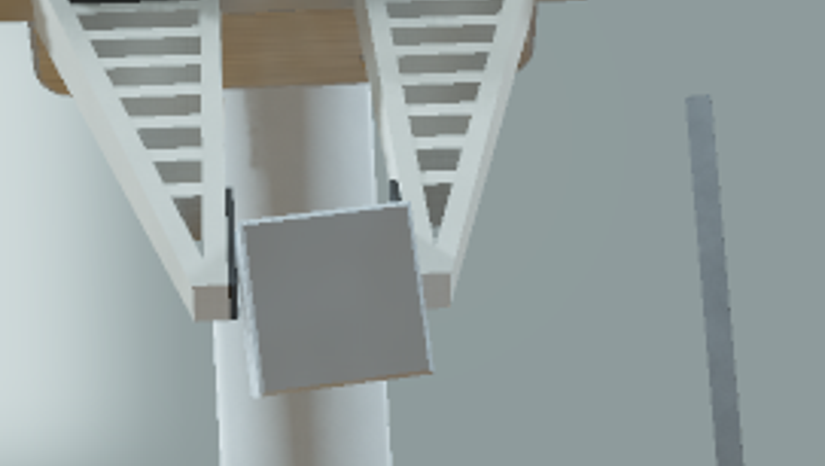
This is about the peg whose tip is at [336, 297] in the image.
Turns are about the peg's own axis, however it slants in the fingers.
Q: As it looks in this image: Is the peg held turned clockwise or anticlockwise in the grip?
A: anticlockwise
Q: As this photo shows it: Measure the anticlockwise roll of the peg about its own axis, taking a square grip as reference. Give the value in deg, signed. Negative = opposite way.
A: 4
